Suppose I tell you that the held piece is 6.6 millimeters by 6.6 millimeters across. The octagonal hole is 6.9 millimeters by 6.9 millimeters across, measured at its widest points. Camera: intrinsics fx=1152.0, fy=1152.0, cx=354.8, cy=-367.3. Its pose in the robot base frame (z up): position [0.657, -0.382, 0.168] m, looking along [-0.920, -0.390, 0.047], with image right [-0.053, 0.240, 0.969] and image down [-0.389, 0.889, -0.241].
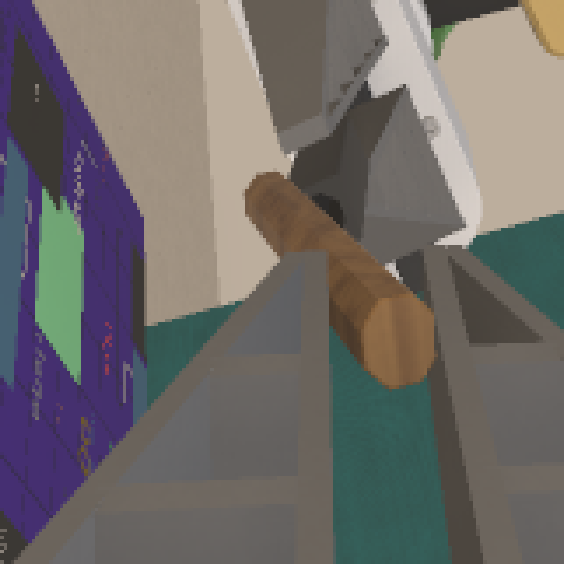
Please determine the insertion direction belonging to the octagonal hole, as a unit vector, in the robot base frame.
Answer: [-0.98, -0.22, 0.04]
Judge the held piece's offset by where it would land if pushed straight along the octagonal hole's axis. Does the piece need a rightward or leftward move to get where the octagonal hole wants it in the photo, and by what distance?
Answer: Rightward, 8 mm
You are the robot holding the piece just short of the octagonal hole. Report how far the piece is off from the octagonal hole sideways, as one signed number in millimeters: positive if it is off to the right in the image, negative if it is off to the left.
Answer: -8 mm
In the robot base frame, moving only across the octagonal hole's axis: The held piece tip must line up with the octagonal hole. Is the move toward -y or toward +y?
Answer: +y
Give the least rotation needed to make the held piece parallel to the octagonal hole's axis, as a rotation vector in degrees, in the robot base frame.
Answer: [-4, 17, 2]
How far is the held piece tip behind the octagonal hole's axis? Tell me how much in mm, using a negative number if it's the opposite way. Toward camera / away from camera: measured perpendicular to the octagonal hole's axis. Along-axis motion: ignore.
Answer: -6
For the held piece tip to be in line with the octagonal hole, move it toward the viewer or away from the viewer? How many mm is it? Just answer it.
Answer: 6 mm away
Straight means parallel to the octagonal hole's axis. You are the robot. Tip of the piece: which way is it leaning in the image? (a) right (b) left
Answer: b
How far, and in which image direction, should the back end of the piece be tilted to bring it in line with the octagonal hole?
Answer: 13.5° to the left
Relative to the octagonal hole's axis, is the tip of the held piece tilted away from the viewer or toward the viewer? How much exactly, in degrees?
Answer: 10.6° away
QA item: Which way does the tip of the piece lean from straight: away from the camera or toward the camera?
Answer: The tip leans 10.6° away from the camera.
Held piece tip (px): [269, 198]
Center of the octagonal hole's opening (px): [320, 219]
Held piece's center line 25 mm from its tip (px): [306, 238]
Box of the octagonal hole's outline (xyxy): [296, 193, 344, 245]
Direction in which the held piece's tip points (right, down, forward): [-0.24, 0.28, 0.93]
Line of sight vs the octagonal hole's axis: 17.2°
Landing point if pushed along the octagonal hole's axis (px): [283, 160]
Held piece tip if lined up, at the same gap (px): [310, 265]
